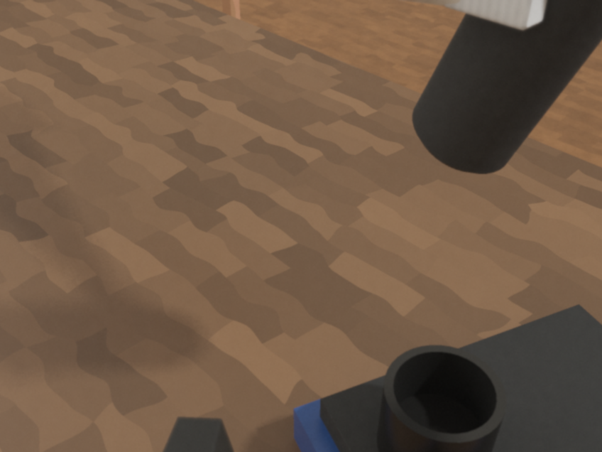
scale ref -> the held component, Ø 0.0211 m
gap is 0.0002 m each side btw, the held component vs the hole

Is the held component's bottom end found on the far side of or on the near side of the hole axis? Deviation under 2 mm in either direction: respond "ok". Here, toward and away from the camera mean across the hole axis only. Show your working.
Tip at [457, 139], hole at [444, 390]
Gap along the axis ≈ 43.6 mm
Pushed straight in, it lands at [428, 301]
Its miss has a component of 82.8 px to the far side
Scale that way ≈ 3.21 px/mm
Offset = 82.8 / 3.21 = 25.8 mm
=> far side
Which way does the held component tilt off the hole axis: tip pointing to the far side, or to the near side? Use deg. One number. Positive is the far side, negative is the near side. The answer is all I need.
11
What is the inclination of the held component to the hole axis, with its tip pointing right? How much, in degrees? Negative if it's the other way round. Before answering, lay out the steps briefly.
Tip at [457, 139]
20 mm back along its center line: [510, 59]
If it were straight, that would be at [475, 39]
The difference has a component of 38.0 px right
At about 5.83 px/mm, that's 38.0 / 5.83 = 6.5 mm
Its top leans asin(6.5 / 20) = 19° that way, so its tip points left
=> -19
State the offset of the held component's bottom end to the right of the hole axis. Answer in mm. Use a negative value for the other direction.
-7.3
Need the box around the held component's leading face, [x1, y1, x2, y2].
[417, 109, 496, 172]
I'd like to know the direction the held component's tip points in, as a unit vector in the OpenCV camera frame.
[-0.30, 0.56, 0.78]
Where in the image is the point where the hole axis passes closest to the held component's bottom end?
[483, 219]
